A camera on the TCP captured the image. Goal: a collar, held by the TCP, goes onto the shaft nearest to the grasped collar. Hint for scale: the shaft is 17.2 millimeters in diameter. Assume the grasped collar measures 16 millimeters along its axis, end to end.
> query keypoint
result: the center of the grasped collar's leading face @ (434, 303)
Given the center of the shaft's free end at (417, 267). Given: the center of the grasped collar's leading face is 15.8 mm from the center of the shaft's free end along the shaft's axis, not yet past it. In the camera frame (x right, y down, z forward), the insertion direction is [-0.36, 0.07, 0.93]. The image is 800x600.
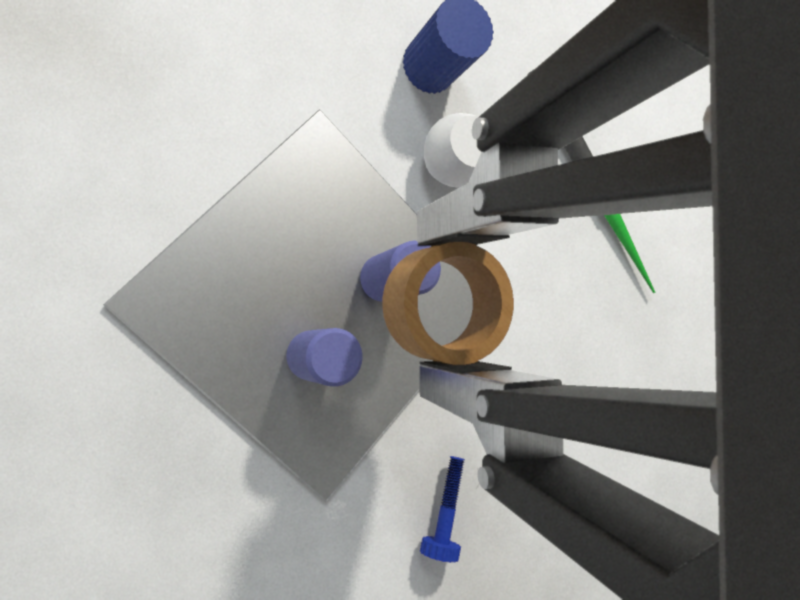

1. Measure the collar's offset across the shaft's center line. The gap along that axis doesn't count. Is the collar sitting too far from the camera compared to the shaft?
No
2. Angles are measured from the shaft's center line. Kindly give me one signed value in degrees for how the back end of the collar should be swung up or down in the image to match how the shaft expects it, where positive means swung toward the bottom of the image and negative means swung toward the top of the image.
-3.2°
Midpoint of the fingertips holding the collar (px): (442, 303)
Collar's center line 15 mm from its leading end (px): (458, 303)
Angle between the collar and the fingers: 0.0°
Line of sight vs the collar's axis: 24.7°
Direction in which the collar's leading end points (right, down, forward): [-0.36, 0.01, 0.93]
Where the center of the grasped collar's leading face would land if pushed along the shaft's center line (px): (413, 306)
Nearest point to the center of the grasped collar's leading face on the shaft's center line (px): (438, 260)
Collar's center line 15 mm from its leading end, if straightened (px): (458, 300)
